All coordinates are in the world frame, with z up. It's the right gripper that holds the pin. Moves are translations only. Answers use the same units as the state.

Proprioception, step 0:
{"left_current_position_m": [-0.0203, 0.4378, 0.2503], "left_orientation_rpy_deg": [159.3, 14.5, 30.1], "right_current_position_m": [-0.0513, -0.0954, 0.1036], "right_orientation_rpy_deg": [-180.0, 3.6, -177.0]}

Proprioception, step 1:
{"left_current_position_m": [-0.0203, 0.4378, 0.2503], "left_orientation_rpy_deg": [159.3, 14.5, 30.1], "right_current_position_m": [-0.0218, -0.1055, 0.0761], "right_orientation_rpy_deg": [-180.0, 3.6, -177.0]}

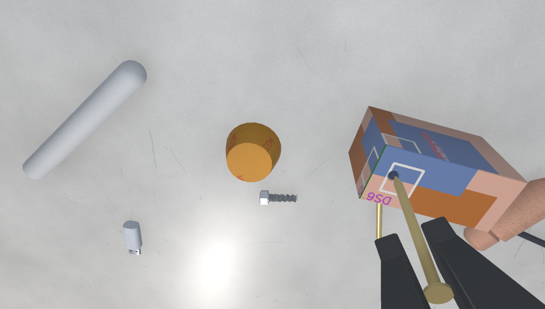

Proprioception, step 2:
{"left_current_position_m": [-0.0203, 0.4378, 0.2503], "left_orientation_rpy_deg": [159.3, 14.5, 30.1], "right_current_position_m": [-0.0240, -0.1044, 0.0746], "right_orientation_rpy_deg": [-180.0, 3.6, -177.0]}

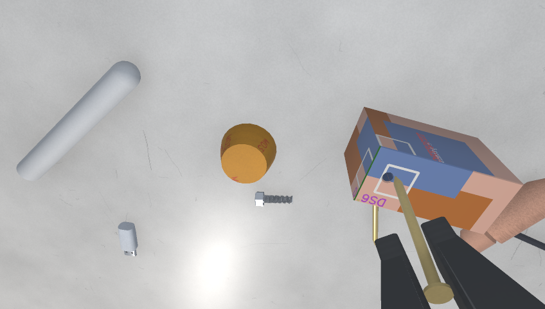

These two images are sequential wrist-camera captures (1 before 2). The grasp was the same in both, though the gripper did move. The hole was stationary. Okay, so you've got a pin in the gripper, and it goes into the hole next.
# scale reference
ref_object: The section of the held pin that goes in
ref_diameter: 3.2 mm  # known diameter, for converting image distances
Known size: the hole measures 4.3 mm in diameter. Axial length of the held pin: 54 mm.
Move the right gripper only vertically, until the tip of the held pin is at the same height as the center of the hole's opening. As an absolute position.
[-0.0240, -0.1044, 0.0709]
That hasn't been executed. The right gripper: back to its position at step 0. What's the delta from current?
[-0.0273, 0.0090, 0.0290]
